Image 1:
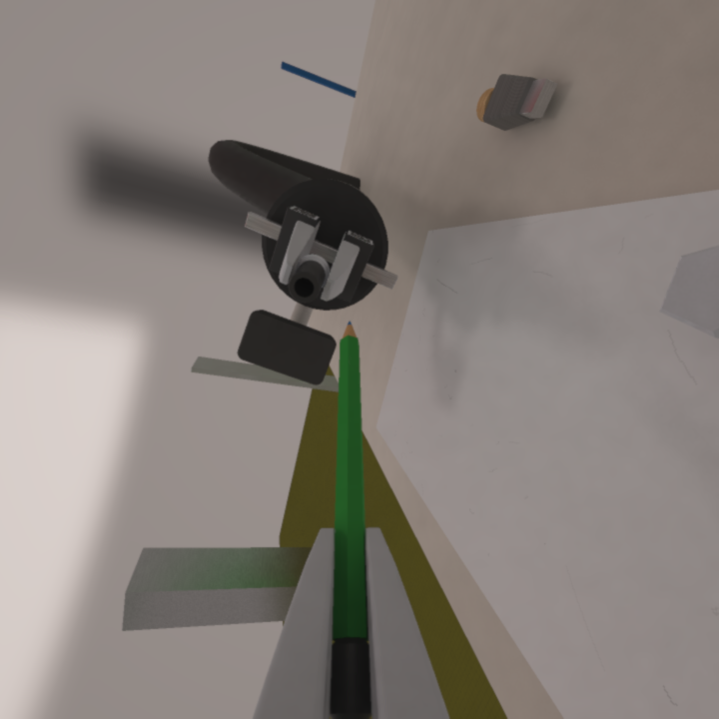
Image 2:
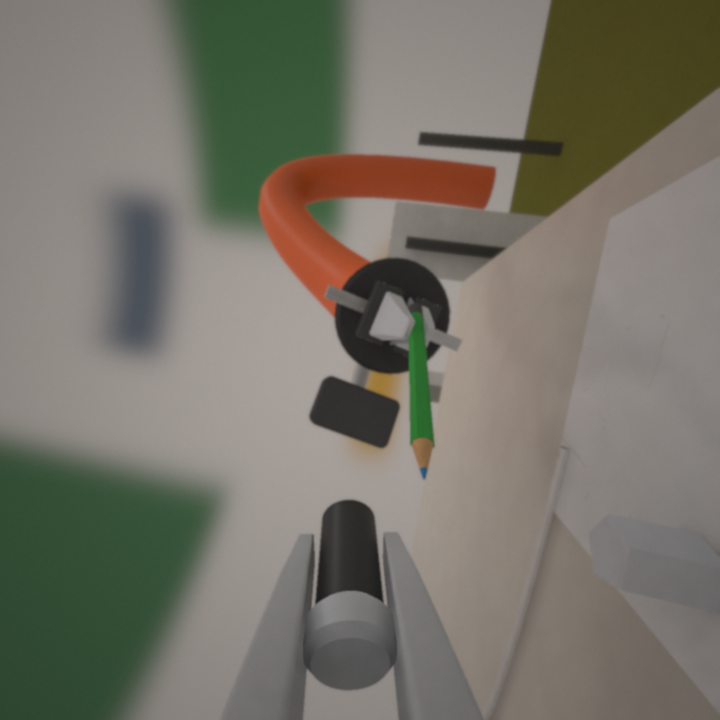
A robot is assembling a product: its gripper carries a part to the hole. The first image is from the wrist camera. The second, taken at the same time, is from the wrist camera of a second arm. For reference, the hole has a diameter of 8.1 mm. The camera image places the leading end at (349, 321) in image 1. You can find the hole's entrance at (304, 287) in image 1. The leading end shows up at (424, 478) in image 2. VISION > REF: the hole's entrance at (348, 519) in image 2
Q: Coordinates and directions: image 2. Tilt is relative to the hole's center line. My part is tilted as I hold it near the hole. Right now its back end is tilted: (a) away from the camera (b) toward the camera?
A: b

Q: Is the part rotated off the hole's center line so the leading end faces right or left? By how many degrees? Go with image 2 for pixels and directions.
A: Left, 11°

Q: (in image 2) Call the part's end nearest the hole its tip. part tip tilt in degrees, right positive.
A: -11
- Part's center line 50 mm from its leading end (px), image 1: (349, 431)
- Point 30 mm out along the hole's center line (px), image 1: (290, 312)
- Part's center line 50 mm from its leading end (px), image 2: (418, 372)
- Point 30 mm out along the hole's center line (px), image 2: (347, 449)
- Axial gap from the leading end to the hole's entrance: 12.6 mm
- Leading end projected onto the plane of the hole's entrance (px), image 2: (435, 512)
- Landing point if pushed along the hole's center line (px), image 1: (350, 311)
